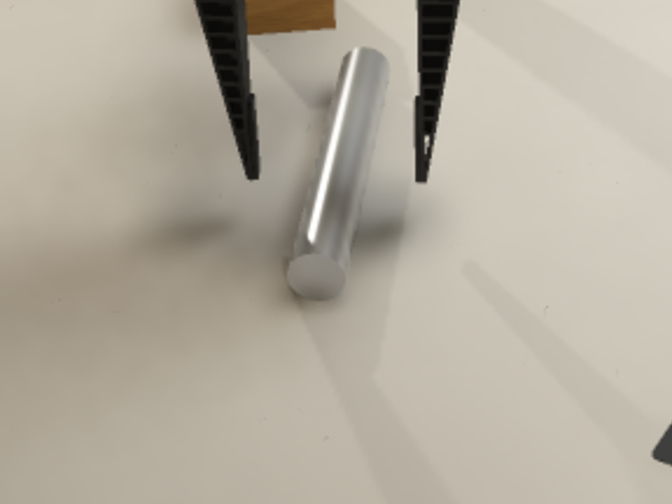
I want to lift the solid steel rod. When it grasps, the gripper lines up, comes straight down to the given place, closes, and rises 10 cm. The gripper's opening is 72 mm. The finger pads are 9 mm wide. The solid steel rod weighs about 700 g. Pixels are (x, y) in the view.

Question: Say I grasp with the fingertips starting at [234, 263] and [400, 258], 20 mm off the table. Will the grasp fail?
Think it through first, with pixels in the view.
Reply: Way in: clear.
The fingers overlap it by 6 mm from their tips.
They meet a corner or a slope.
That's too steep for friction to hold.
Answer: Yes.
